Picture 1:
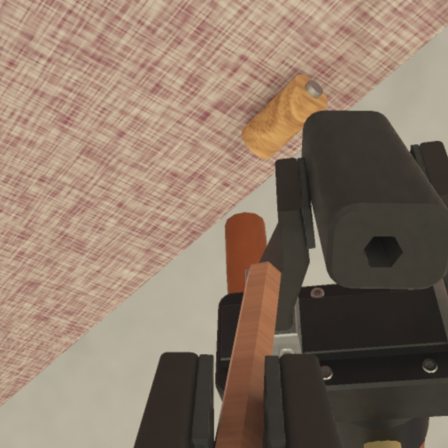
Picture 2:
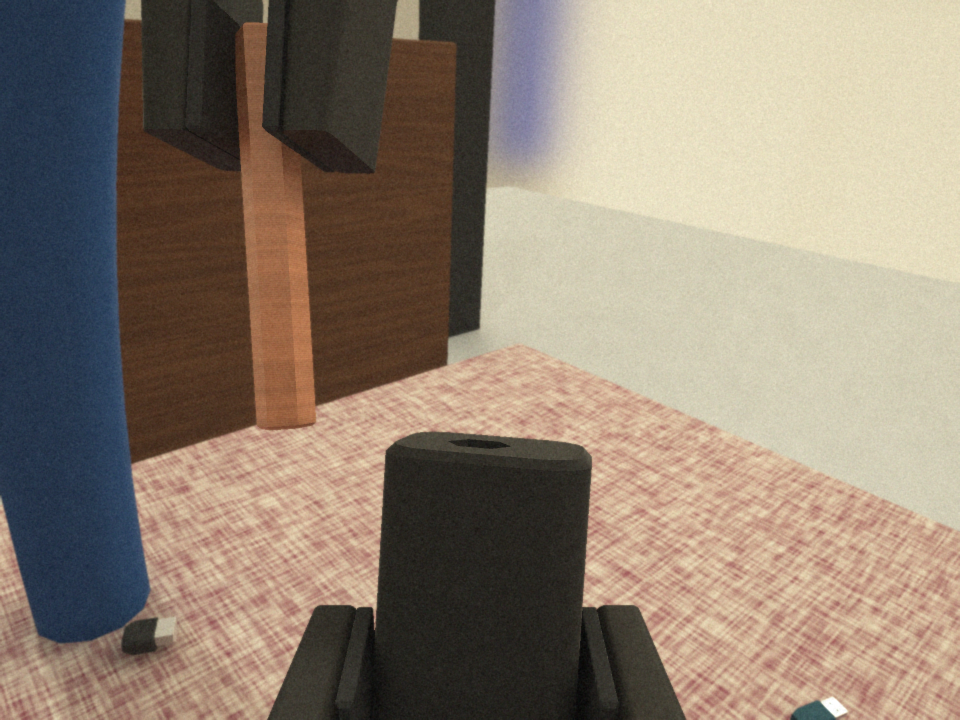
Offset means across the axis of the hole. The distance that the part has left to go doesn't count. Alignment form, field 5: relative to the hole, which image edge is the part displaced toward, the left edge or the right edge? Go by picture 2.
Left edge

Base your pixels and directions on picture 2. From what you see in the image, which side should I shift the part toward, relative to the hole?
The right

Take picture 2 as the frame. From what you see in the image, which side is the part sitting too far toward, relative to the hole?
The left

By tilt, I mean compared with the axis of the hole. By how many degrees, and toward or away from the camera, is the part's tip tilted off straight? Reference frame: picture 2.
2 degrees, toward the camera.

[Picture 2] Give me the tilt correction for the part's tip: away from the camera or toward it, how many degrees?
Away from the camera, 2°

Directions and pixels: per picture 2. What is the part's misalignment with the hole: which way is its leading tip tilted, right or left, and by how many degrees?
Right, 7 degrees
